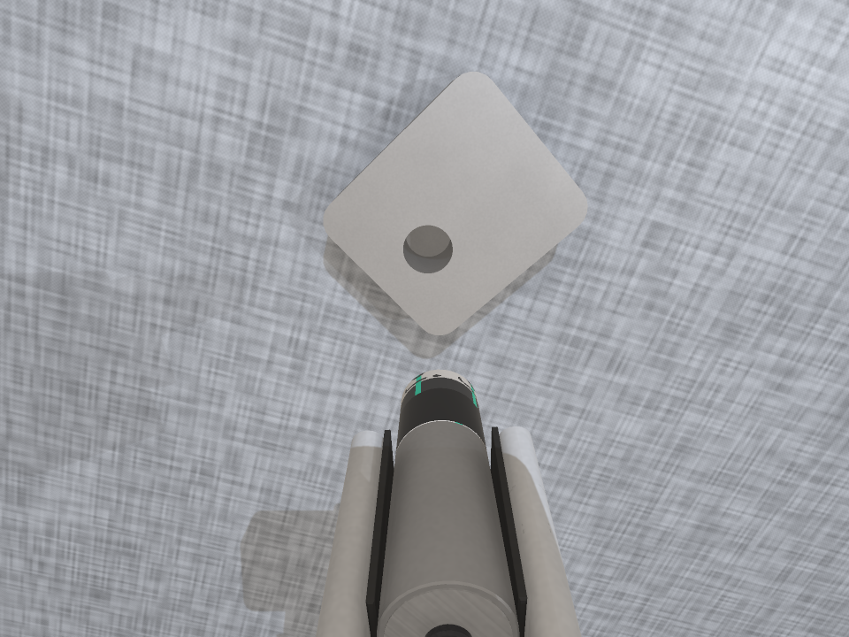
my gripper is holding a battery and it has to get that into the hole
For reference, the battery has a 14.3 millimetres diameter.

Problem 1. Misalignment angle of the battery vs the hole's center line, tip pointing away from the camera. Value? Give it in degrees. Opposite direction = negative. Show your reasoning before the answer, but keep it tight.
Tip at [439, 403]
30 mm back along its center line: [443, 508]
If it were straight, that would be at [442, 520]
The difference has a component of 11.8 px towards the camera
At about 5.81 px/mm, that's 11.8 / 5.81 = 2.0 mm
Its rear end leans asin(2.0 / 30) = 4° that way, so its tip points away from the camera
Answer: 4
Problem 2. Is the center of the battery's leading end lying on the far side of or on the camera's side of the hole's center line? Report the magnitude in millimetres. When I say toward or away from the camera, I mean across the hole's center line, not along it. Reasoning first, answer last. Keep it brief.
Tip at [439, 403], hole at [427, 249]
Gap along the axis ≈ 77.2 mm
Pushed straight in, it lands at [436, 275]
Its miss has a component of 25.6 px away from the camera
Scale that way ≈ 3.04 px/mm
Offset = 25.6 / 3.04 = 8.4 mm
Answer: 8.4 mm to the far side
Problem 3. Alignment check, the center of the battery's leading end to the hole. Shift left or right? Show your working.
Tip at [439, 403], hole at [427, 249]
Gap along the axis ≈ 77.2 mm
Pushed straight in, it lands at [436, 275]
Its miss has a component of 8.1 px right
Scale that way ≈ 3.16 px/mm
Offset = 8.1 / 3.16 = 2.6 mm
Answer: left
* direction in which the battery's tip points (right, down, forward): [0.00, -0.32, 0.95]
